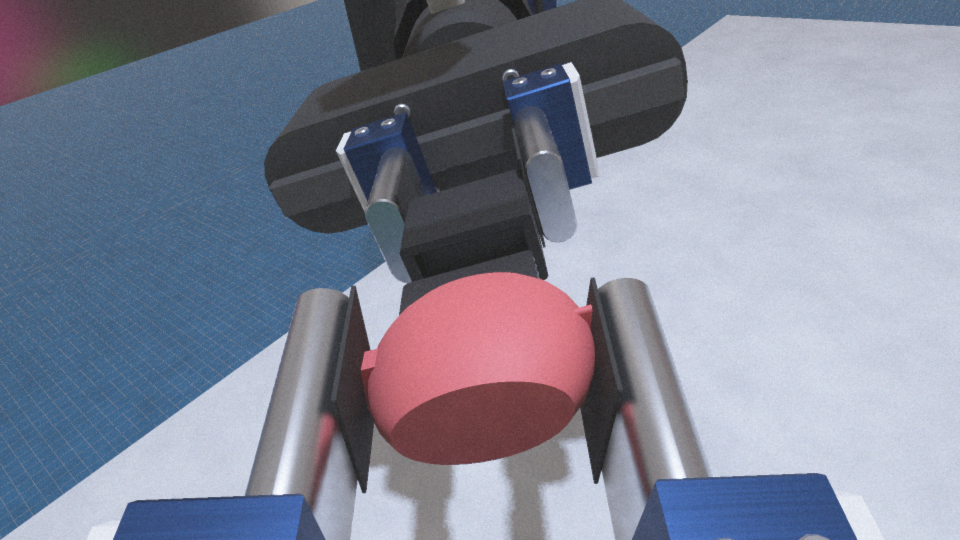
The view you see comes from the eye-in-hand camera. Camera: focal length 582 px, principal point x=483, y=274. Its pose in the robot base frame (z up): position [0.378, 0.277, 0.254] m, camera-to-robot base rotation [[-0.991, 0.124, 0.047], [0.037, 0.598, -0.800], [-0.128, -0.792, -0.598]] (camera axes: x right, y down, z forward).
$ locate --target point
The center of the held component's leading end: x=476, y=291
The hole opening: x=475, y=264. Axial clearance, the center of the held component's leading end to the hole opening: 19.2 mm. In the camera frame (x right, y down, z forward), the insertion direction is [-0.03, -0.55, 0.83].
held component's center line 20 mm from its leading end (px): x=479, y=369
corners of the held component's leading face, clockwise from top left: x=407, y=283, x=528, y=249, x=543, y=298, x=428, y=328
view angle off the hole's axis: 32°
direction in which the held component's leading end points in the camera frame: [-0.03, -0.55, 0.83]
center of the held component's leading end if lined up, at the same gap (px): x=477, y=321
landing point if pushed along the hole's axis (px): x=474, y=236
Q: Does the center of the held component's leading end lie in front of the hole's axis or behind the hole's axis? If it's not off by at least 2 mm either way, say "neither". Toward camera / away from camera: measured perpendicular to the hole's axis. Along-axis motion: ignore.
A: in front
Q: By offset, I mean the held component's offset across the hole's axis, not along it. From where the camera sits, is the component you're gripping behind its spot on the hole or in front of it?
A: In front
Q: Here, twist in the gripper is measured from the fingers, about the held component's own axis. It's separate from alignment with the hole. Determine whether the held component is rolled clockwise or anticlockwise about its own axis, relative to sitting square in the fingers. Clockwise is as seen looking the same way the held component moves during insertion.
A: anticlockwise
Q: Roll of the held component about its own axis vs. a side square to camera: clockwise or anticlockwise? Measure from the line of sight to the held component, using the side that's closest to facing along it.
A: anticlockwise
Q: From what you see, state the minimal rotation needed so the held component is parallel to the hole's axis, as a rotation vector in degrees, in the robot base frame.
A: [0, 0, 0]
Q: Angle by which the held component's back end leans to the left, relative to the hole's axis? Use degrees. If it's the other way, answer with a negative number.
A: 0
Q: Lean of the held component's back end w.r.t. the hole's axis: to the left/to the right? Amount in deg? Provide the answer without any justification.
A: 0°
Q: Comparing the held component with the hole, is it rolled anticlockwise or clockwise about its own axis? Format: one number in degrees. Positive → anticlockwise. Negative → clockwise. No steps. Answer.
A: 0
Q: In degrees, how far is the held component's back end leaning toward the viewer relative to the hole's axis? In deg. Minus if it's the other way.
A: 0
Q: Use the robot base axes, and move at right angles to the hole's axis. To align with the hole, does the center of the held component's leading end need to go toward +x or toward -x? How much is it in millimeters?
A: 0.8 mm +x
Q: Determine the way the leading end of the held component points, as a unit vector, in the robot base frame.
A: [0.00, -1.00, -0.06]
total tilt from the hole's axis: 0°
